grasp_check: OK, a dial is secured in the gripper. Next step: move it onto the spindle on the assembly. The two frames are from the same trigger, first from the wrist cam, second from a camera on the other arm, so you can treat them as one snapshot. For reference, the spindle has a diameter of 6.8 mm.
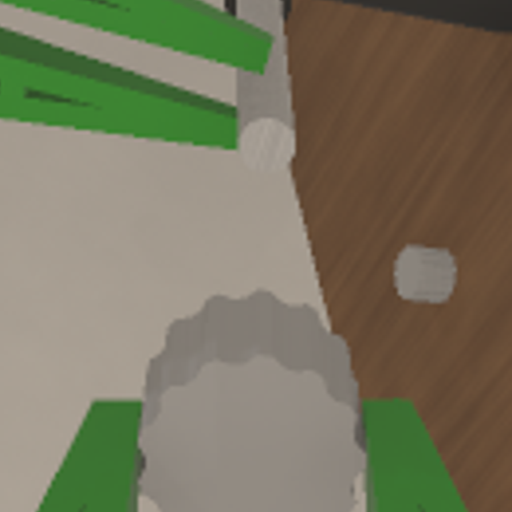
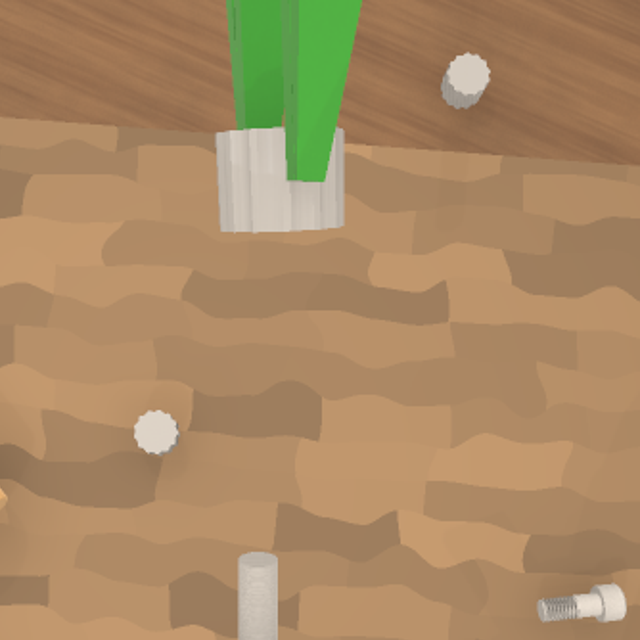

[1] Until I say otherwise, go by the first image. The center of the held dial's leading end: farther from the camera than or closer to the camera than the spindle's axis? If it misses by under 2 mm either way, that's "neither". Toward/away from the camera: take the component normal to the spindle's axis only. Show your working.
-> The first image: leading end at [251, 388], spindle at [266, 145]
The second image: leading end at [282, 228], spindle at [258, 559]
Let g be the gap along the axis, d the offset away from the first image's camera, and s the offset to the right in the first image
s ≈ -2.6 mm
In the first image it looks 21.6 mm out along the axis: 0.34 g + 0.94 d + 0.02 s = 21.6
In the second image it looks 50.2 mm out along the axis: 0.93 g + 0.13 d + 0.36 s = 50.2
Solving: g = 54.5 mm, d = 3.3 mm
Answer: farther
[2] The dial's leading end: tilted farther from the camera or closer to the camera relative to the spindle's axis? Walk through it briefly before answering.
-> Leading end at [251, 388]
10 mm back along its center line: [251, 439]
If it were straight, that would be at [253, 444]
The difference has a component of 4.8 px closer to the camera
At about 10.58 px/mm, that's 4.8 / 10.58 = 0.5 mm
Its rear end leans asin(0.5 / 10) = 3° that way, so its leading end points farther from the camera
Answer: farther
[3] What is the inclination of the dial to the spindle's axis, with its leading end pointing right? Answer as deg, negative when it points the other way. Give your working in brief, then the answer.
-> Leading end at [251, 388]
10 mm back along its center line: [251, 439]
If it were straight, that would be at [253, 444]
The difference has a component of 1.4 px left
At about 11.89 px/mm, that's 1.4 / 11.89 = 0.1 mm
Its rear end leans asin(0.1 / 10) = 1° that way, so its leading end points right
Answer: 1
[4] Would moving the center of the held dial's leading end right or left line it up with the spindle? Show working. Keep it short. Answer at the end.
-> Leading end at [251, 388], spindle at [266, 145]
Gap along the axis ≈ 54.8 mm
Pushed straight on, it lands at [245, 170]
Its miss has a component of 22.3 px left
Scale that way ≈ 8.5 px/mm
Offset = 22.3 / 8.5 = 2.6 mm
Answer: right
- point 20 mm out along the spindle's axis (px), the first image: [270, 209]
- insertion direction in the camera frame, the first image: [-0.04, -0.30, 0.95]
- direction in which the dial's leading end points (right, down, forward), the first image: [-0.03, -0.26, 0.97]
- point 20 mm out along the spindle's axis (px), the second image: [258, 446]
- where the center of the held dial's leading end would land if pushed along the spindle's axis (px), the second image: [279, 562]
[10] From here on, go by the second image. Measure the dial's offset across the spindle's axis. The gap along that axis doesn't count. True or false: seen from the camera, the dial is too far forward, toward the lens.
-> True
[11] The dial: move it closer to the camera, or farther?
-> Farther
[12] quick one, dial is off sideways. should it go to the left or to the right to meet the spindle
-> to the left
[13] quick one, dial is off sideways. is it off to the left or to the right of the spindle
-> to the right
